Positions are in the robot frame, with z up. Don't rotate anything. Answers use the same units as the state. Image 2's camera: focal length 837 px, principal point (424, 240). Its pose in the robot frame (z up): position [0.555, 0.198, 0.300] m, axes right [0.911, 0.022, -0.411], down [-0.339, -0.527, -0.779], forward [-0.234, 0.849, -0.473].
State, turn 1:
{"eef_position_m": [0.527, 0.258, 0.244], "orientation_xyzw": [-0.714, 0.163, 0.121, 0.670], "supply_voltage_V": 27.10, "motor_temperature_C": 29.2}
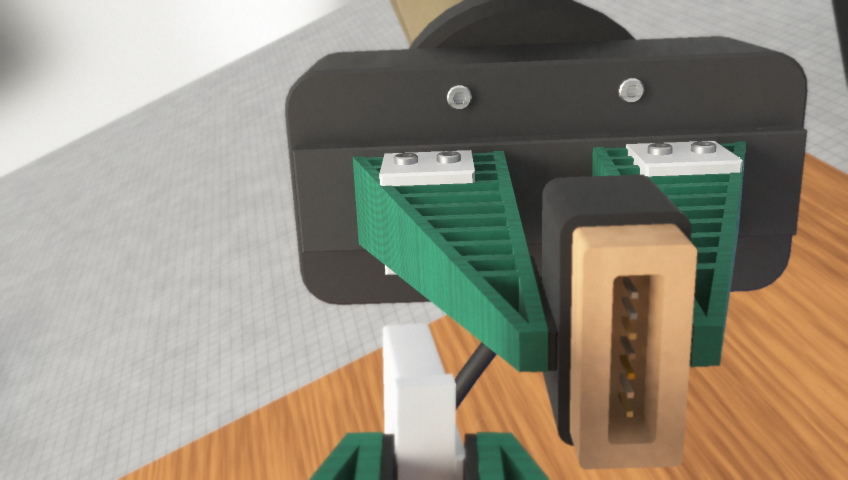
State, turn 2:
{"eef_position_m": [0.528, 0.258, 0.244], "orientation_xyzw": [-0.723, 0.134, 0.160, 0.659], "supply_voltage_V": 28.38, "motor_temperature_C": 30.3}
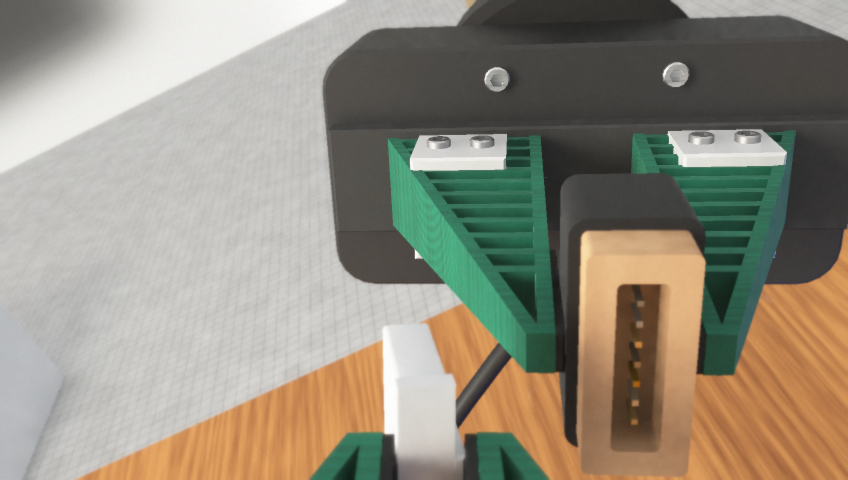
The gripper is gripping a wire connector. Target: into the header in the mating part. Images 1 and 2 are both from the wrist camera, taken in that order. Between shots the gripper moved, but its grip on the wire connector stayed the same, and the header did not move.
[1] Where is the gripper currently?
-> [0.528, 0.258, 0.244]
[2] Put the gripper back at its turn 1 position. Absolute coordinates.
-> [0.527, 0.258, 0.244]
